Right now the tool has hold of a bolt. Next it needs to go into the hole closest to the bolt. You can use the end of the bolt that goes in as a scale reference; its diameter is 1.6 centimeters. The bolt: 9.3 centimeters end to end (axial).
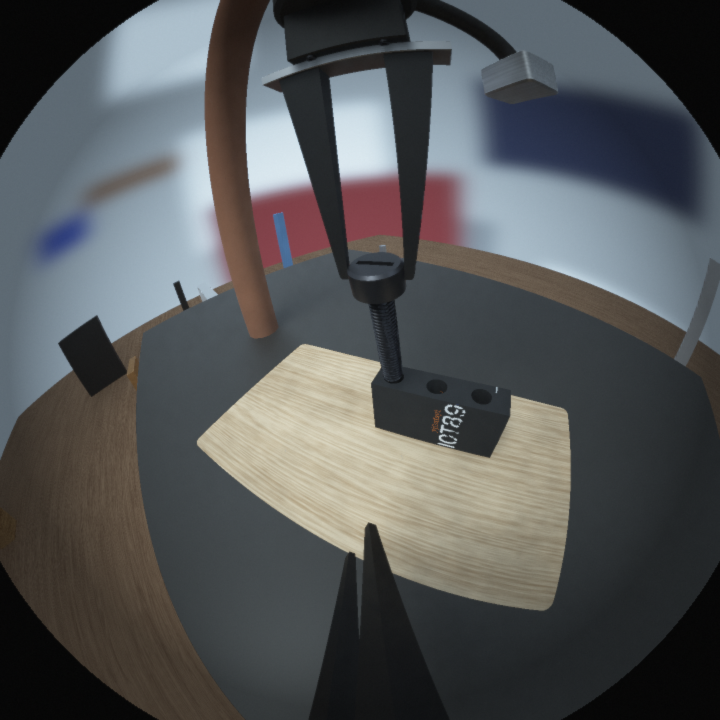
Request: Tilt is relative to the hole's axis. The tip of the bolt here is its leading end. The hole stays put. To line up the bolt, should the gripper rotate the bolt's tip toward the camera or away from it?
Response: Rotate the tip 11.5° toward the camera.
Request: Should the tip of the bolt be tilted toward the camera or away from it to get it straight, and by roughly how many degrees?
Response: Toward the camera, 11.5°
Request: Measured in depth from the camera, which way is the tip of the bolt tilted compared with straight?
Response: Away from the camera
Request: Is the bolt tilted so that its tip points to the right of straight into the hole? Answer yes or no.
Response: yes
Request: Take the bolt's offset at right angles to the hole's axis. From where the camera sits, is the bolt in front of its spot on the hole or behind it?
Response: in front
